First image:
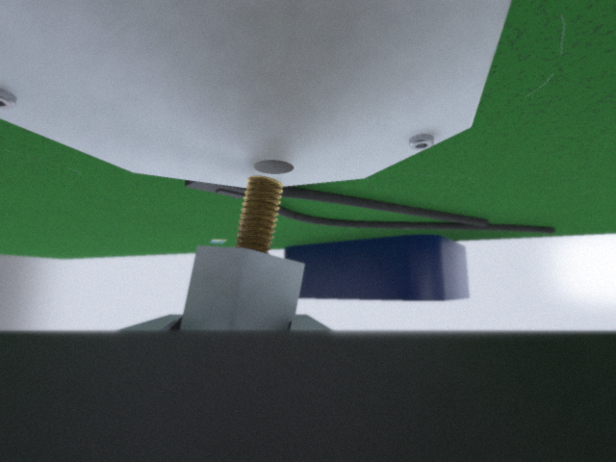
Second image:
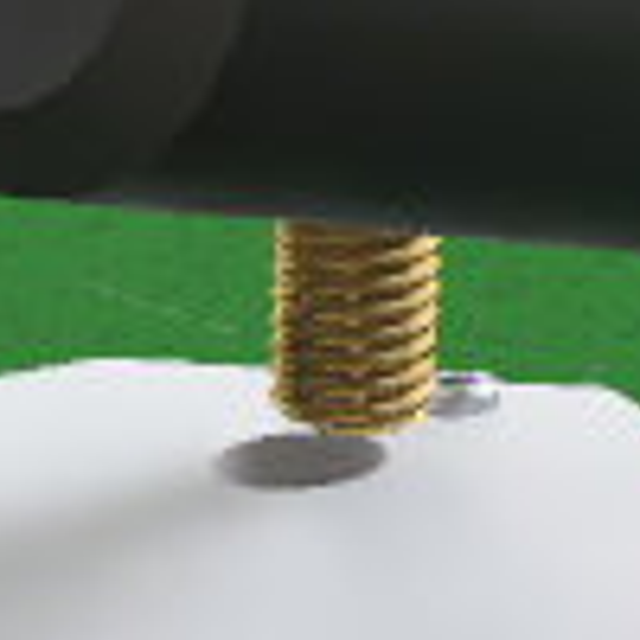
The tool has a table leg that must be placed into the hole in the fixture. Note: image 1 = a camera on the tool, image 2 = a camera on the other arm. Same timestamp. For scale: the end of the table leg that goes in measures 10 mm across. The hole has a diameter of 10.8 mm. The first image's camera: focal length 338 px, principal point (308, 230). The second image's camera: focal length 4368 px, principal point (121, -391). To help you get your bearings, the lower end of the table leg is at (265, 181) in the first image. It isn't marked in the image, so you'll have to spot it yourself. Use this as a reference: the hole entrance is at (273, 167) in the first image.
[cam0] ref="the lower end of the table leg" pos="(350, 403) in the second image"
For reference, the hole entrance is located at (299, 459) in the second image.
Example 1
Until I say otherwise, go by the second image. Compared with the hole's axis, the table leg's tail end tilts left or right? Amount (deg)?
6.2° right
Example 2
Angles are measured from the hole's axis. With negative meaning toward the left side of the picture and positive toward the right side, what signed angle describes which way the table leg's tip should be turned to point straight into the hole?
+6.2°
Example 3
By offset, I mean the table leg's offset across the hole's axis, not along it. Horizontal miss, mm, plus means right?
3 mm
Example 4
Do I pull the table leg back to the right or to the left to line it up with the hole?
left
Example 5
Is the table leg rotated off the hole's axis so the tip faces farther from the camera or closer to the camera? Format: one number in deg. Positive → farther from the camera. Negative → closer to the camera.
7.0
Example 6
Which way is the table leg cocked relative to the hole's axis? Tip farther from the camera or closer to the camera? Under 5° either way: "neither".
farther
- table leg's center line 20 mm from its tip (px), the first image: (251, 254)
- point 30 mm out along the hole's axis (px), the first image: (271, 281)
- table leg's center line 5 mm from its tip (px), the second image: (353, 325)
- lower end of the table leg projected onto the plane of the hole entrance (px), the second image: (355, 454)
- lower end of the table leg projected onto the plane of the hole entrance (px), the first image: (266, 170)
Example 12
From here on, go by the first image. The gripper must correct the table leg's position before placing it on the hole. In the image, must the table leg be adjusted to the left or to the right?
To the right
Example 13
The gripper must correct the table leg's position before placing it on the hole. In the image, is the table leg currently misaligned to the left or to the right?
To the left
